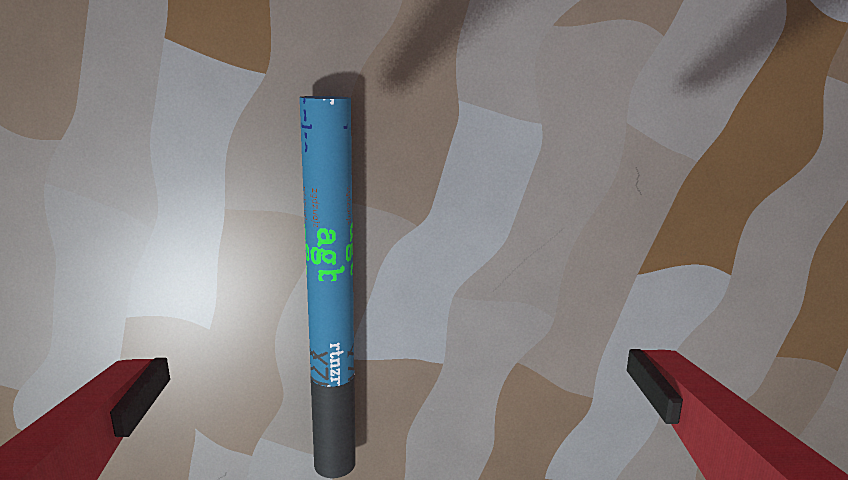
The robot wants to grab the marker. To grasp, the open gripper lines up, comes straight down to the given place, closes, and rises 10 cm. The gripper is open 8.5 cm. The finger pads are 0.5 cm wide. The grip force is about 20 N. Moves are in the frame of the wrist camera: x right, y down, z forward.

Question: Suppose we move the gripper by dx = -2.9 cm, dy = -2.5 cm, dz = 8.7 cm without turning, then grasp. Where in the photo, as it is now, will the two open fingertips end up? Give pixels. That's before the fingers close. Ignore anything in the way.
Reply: (203, 234) and (452, 232)

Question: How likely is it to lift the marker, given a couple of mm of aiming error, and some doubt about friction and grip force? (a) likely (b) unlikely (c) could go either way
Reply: a
